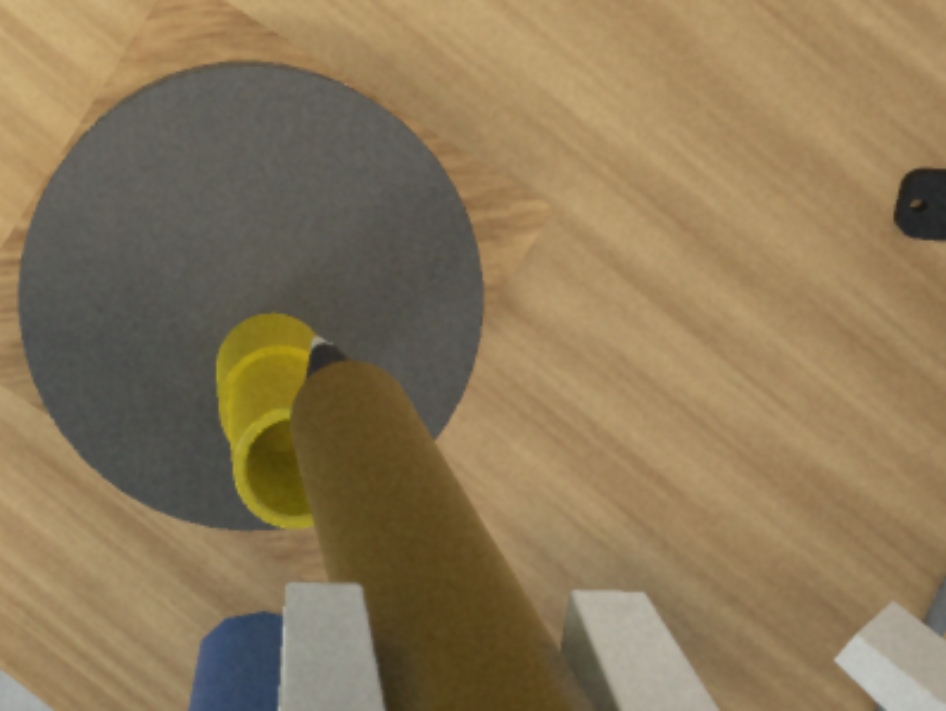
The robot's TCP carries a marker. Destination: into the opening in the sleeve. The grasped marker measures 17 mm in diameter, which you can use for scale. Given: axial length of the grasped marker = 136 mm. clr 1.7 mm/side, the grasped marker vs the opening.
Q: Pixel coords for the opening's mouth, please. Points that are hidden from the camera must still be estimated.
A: (294, 468)

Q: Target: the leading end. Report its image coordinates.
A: (317, 341)

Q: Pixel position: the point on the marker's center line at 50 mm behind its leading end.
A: (368, 464)

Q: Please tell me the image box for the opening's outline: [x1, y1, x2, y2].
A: [246, 420, 343, 517]

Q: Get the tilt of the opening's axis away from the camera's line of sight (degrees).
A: 26°

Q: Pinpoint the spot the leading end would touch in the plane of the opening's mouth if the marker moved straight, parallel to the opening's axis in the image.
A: (295, 283)

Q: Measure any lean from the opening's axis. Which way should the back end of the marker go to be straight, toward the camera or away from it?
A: Away from the camera, by 2°.

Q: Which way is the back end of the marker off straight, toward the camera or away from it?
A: Toward the camera, by 2°.

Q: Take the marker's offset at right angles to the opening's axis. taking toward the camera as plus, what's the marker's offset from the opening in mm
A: +37 mm

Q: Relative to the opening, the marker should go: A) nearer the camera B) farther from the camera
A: B
